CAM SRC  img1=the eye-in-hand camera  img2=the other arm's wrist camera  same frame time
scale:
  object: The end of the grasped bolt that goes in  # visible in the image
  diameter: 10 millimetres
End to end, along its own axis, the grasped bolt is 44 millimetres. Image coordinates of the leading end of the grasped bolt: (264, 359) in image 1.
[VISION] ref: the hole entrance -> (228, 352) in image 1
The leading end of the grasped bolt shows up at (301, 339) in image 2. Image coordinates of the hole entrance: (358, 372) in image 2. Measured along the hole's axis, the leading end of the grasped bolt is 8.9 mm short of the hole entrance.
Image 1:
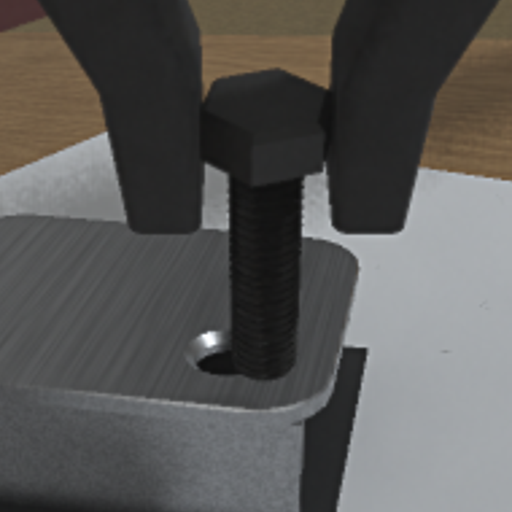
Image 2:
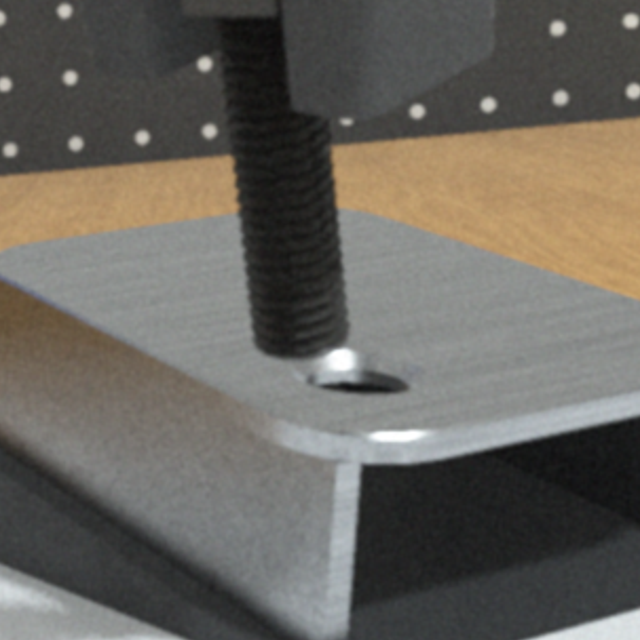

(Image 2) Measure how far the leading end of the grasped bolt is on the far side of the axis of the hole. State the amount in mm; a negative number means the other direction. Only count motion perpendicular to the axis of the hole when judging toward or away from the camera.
-16.8

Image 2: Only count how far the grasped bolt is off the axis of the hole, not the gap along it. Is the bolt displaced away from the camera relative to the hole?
No

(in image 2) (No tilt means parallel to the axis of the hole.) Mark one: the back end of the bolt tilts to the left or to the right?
left

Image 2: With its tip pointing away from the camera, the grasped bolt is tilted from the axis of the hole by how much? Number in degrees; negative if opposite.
11
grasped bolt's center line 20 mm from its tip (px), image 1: (265, 255)
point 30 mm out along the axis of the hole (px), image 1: (226, 185)
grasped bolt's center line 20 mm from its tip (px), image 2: (282, 161)
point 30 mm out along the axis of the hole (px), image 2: (379, 107)
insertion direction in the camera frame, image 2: [0.02, 0.95, 0.32]
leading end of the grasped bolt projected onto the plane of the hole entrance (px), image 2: (296, 420)
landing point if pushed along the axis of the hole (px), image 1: (264, 408)
